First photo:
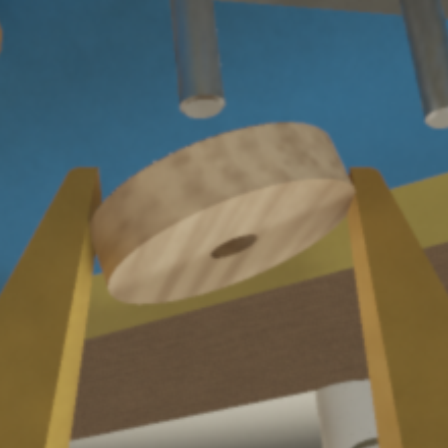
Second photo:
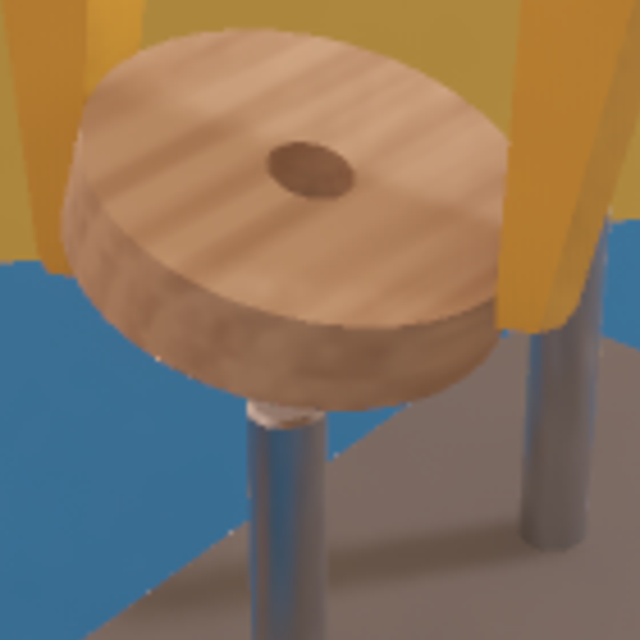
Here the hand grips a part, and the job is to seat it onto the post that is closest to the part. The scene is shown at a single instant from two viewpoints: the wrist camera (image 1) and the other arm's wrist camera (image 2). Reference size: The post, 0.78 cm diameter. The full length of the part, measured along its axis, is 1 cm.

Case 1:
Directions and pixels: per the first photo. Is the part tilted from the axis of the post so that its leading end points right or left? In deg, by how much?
Left, 15°

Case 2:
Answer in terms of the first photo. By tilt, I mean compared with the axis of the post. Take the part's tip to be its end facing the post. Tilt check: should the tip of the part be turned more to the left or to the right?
right

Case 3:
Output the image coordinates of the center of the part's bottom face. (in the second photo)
(286, 257)

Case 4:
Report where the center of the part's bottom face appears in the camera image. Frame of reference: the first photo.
(212, 192)

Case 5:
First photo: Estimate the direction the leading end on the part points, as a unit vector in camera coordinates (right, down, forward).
[-0.36, -0.87, 0.34]

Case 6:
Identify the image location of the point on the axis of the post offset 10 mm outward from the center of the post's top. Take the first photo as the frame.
(208, 161)

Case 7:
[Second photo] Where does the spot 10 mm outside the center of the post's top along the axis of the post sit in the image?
(285, 311)

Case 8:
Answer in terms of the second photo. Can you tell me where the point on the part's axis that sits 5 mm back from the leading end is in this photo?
(298, 214)

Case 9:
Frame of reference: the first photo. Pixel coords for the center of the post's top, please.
(202, 109)

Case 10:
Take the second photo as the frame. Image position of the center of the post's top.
(286, 400)

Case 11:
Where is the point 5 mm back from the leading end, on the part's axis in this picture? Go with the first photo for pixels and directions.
(223, 219)

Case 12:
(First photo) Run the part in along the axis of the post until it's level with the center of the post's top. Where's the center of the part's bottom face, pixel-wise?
(203, 108)

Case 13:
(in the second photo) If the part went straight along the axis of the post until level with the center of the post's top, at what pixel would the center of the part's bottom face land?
(287, 400)

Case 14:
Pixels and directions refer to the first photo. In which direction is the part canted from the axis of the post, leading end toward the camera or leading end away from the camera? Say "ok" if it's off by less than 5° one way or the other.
ok

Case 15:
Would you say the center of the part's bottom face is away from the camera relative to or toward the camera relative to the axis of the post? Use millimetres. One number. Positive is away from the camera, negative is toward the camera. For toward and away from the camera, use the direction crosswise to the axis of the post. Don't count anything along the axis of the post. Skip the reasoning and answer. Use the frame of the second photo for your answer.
0.1
